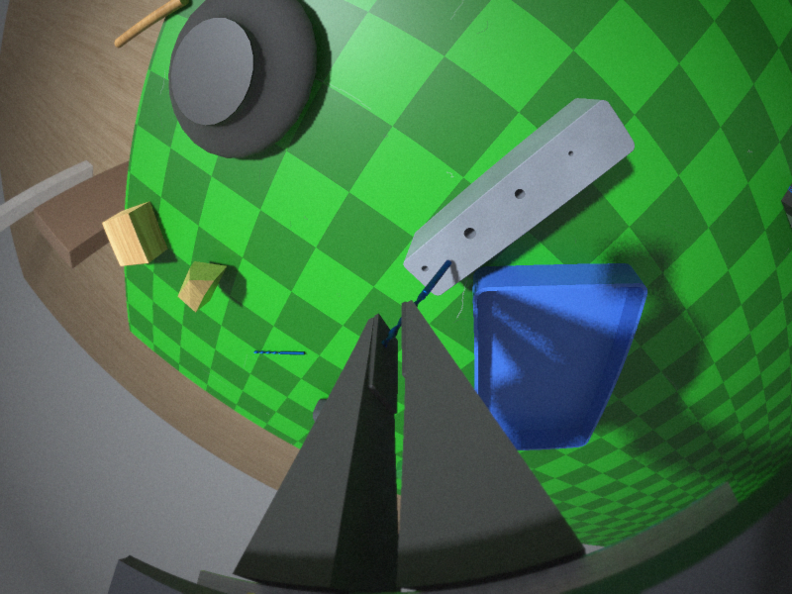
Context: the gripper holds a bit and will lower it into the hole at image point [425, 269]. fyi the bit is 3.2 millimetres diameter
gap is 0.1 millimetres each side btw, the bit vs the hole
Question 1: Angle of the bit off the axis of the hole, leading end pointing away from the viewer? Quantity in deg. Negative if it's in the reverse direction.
-8
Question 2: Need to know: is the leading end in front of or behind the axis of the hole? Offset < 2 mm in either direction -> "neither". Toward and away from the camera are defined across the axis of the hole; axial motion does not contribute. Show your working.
Leading end at (448, 262), hole at (425, 269)
Gap along the axis ≈ 2.6 mm
Pushed straight in, it lands at (449, 259)
Its miss has a component of 13.8 px toward the viewer
Scale that way ≈ 1.75 px/mm
Offset = 13.8 / 1.75 = 7.9 mm
Final answer: In front
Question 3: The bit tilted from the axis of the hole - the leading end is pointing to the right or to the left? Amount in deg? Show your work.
Leading end at (448, 262)
50 mm back along its center line: (396, 329)
If it were straight, that would be at (439, 329)
The difference has a component of 43.1 px to the left
At about 2.72 px/mm, that's 43.1 / 2.72 = 15.8 mm
Its rear end leans asin(15.8 / 50) = 18° that way, so its leading end points to the right
Final answer: Right, 18°
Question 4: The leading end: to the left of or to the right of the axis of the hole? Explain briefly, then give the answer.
Leading end at (448, 262), hole at (425, 269)
Gap along the axis ≈ 2.6 mm
Pushed straight in, it lands at (449, 259)
Its miss has a component of 22.0 px to the right
Scale that way ≈ 2.01 px/mm
Offset = 22.0 / 2.01 = 10.9 mm
Final answer: Right
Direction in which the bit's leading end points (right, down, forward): [0.50, -0.58, 0.65]
